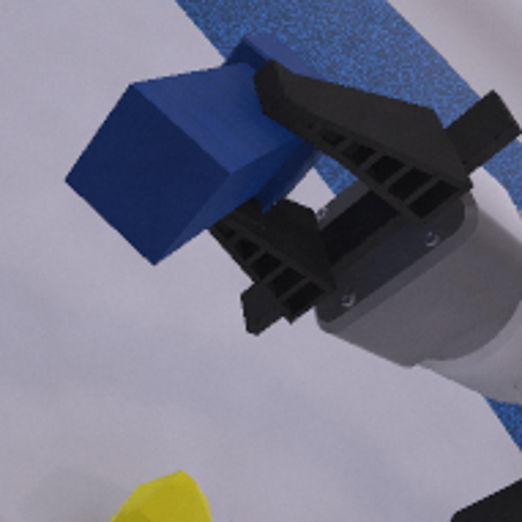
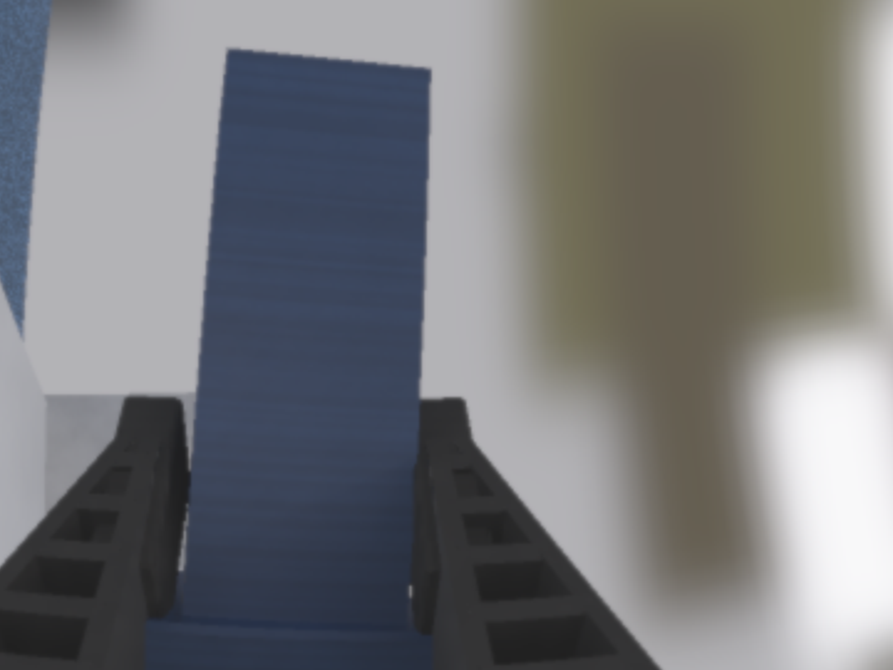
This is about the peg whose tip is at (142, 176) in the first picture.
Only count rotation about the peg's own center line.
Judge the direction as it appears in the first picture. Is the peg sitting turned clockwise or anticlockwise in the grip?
Anticlockwise
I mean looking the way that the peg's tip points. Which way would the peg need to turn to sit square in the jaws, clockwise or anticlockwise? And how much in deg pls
7° anticlockwise
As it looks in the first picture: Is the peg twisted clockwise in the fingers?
No
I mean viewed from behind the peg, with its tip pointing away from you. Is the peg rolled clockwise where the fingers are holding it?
Yes
